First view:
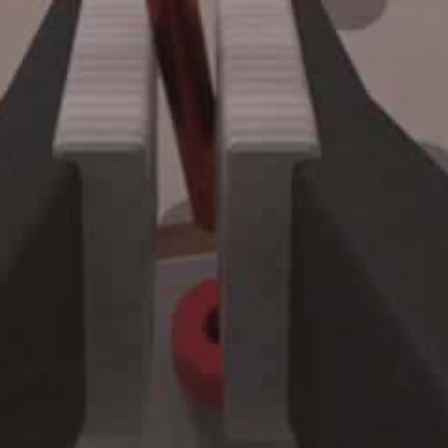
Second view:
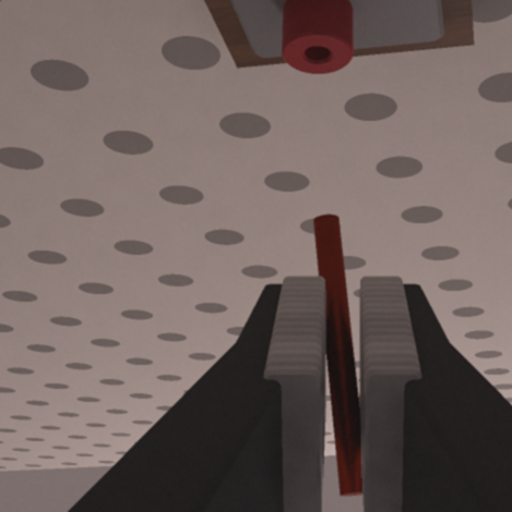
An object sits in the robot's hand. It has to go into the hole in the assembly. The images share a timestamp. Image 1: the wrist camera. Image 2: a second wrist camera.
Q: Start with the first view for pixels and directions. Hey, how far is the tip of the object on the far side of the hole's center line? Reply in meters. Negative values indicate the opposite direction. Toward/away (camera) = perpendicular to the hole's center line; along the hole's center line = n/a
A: -0.0003

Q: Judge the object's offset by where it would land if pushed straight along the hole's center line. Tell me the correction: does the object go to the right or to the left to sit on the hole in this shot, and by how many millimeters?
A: To the right, 1.9 millimeters

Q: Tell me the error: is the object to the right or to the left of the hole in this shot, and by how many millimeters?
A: To the left, 1.9 millimeters

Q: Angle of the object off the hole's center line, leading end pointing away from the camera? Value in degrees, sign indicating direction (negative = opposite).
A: -2

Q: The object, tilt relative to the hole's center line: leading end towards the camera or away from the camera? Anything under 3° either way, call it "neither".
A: neither

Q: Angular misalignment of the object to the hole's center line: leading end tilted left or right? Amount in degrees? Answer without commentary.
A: Right, 6°

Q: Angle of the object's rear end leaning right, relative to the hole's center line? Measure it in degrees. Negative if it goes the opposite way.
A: -6

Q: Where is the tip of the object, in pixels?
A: (213, 213)

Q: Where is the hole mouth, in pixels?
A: (224, 326)

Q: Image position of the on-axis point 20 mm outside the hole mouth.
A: (228, 262)

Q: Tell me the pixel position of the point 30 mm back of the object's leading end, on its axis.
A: (184, 63)

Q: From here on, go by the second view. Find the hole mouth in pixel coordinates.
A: (317, 55)

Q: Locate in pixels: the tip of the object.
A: (326, 219)

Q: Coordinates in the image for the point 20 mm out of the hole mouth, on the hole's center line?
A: (316, 149)

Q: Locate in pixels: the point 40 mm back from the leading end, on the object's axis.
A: (350, 458)

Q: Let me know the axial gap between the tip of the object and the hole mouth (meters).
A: 0.0337 m

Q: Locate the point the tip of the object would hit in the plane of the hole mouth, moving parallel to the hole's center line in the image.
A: (327, 54)

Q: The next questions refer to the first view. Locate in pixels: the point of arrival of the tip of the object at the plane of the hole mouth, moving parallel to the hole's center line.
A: (209, 327)

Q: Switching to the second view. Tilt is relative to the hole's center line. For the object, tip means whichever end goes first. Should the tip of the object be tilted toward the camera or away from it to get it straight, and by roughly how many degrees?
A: Away from the camera, 2°

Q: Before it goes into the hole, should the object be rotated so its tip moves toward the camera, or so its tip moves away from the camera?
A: It should be rotated so its tip moves away from the camera.

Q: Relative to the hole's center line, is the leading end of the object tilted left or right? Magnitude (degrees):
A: Left, 6°
